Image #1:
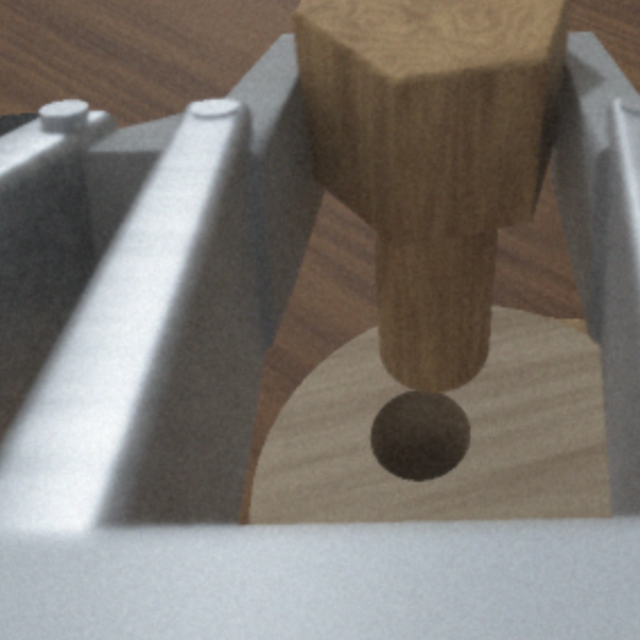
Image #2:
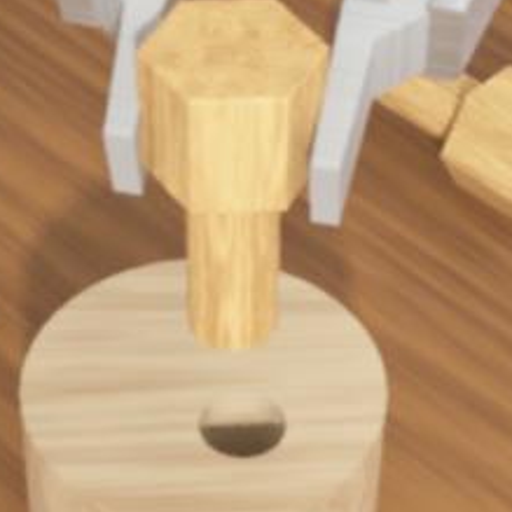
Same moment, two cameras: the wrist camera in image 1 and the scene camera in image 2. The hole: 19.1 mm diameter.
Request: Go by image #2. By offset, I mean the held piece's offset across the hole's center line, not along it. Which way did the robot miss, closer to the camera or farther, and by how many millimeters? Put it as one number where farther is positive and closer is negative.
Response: +2 mm
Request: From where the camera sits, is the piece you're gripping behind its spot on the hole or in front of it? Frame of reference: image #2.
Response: Behind
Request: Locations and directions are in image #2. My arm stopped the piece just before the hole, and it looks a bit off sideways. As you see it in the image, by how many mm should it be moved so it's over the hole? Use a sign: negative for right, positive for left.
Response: -2 mm
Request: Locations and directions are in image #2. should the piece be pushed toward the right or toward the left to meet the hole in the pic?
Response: toward the right
